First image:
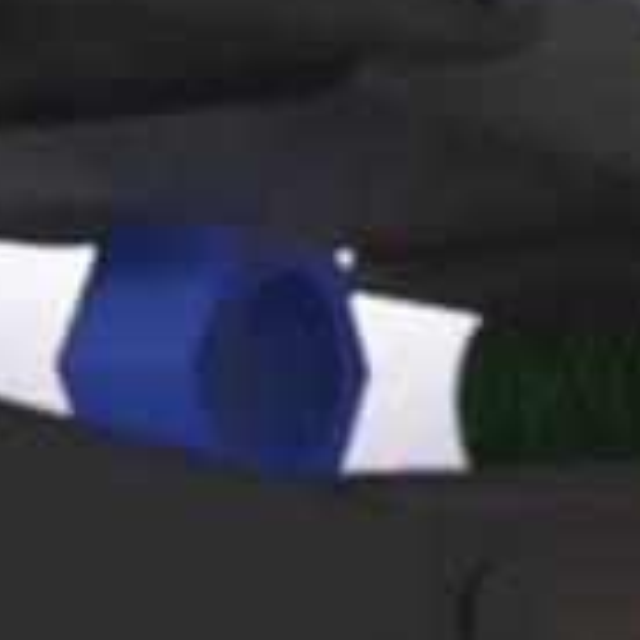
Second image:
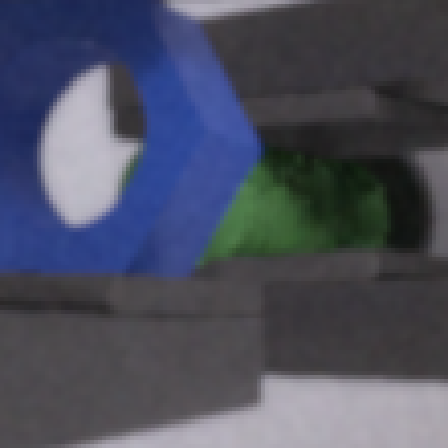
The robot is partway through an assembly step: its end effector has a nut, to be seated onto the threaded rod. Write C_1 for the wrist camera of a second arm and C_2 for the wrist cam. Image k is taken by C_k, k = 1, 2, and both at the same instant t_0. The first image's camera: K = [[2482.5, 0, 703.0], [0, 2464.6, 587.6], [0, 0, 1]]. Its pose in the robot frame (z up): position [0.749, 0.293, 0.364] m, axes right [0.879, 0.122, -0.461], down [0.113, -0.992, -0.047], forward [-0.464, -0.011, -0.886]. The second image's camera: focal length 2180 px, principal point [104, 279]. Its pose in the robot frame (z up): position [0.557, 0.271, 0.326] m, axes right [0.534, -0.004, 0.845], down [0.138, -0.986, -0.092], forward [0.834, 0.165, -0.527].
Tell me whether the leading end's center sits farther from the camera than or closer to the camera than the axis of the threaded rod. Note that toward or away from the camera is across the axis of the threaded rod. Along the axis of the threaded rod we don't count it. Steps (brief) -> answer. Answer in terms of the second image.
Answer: The second image: leading end at [122, 151], threaded rod at [179, 199]
The first image: leading end at [290, 370], threaded rod at [493, 405]
Let g be the gap along the axis, d the offset away from the second image's camera, and s the offset downward in the second image
s ≈ -2.4 mm
In the second image it looks 3.8 mm out along the axis: 0.42 g + 0.91 d + 0.02 s = 3.8
In the first image it looks 10.6 mm out along the axis: 0.89 g - 0.44 d - 0.05 s = 10.6
Solving: g = 11.3 mm, d = -1.0 mm
Answer: Closer
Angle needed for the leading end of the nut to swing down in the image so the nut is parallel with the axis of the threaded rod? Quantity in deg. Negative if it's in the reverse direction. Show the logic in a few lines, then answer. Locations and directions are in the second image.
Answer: Leading end at [122, 151]
10 mm back along its center line: [47, 128]
If it were straight, that would be at [45, 138]
The difference has a component of 9.7 px up in the image
At about 17.68 px/mm, that's 9.7 / 17.68 = 0.5 mm
Its tail end leans asin(0.5 / 10) = 3° that way, so its leading end points down in the image
Answer: -3
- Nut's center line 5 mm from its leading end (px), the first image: [210, 368]
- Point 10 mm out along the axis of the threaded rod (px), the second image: [112, 190]
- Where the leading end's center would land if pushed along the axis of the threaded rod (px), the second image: [197, 165]
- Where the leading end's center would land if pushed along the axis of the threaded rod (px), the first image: [480, 361]
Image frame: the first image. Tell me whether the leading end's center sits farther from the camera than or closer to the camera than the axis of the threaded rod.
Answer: Closer
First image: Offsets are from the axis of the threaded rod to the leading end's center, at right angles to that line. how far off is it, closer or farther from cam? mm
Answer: closer, 1.2 mm
